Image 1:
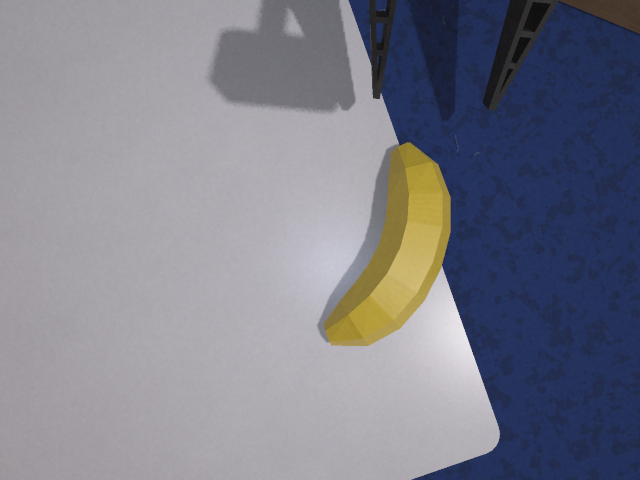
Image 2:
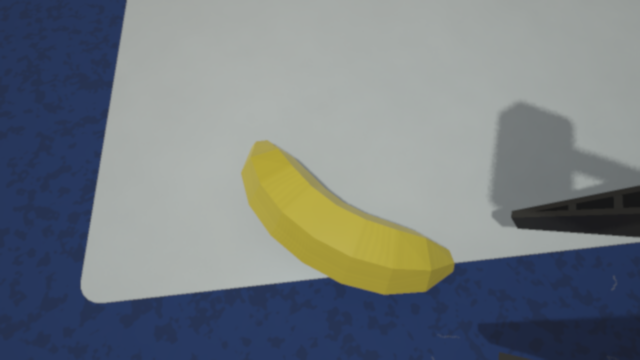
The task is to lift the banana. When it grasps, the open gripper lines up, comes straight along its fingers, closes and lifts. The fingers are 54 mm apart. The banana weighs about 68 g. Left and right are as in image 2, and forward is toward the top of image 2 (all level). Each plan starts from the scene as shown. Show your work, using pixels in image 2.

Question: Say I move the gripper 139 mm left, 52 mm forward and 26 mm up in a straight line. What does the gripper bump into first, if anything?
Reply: Path of the gripper's tip: [509, 284] to [162, 135]
Height above the table: 28 mm to 54 mm
Nothing is in the way.
Answer: Nothing

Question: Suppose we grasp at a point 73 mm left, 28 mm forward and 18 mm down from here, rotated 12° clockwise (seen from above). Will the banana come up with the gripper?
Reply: Open fingertips: [296, 279] and [351, 184]
Their height above the table: 10 mm
Way in: clear.
The fingers overlap it by 37 mm from their tips.
Width at the pads: 35 mm
Once gripped, the pads press on it about 5° from head-on.
Weight: about 68 g
Center of mass: [330, 222]
The pads can hold that.
Answer: Yes.

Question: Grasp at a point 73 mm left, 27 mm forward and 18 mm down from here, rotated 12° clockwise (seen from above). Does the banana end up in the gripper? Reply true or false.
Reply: Open fingertips: [296, 282] and [352, 187]
Their height above the table: 10 mm
Way in: clear.
The fingers overlap it by 36 mm from their tips.
Width at the pads: 35 mm
Once gripped, the pads press on it about 5° from head-on.
Weight: about 68 g
Center of mass: [330, 222]
The pads can hold that.
Answer: true

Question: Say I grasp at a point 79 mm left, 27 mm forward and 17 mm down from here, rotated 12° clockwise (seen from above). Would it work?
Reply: Open fingertips: [283, 281] and [340, 185]
Their height above the table: 11 mm
Way in: clear.
The fingers overlap it by 35 mm from their tips.
Width at the pads: 35 mm
Once gripped, the pads press on it about 5° from head-on.
Weight: about 68 g
Center of mass: [330, 222]
The pads can hold that.
Answer: Yes.

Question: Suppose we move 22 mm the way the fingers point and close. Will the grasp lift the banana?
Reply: Open fingertips: [445, 340] and [463, 222]
Their height above the table: 14 mm
Way in: clear.
Between the pads: nothing. They close 2 mm short of it.
Answer: No.
